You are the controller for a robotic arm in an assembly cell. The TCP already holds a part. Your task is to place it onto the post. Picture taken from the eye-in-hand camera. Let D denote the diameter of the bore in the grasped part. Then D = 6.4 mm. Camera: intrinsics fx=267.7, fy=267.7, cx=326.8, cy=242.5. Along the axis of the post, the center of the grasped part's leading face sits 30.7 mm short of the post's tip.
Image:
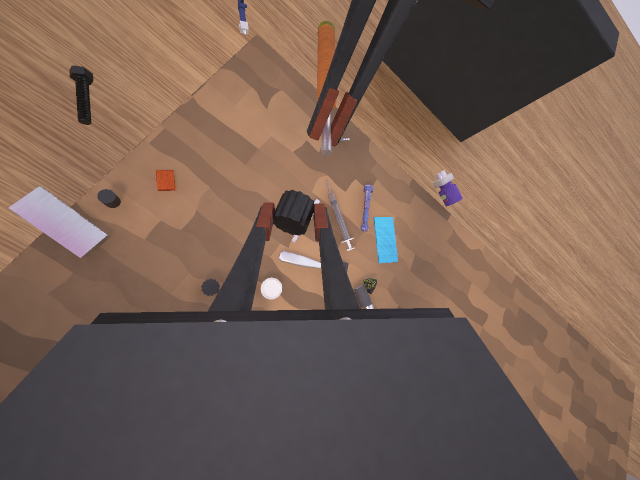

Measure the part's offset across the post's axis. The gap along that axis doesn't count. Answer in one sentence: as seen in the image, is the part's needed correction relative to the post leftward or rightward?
Its needed correction is rightward.

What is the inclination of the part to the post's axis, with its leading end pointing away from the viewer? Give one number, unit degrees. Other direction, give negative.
2.6

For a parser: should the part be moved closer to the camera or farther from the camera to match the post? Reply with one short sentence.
It should be moved closer to the camera.

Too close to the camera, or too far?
Too far.
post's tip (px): (326, 152)
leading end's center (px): (299, 201)
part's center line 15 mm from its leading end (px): (290, 221)
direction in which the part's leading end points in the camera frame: [0.29, -0.86, 0.41]
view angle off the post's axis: 49.6°
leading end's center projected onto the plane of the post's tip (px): (300, 160)
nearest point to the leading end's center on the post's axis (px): (326, 194)
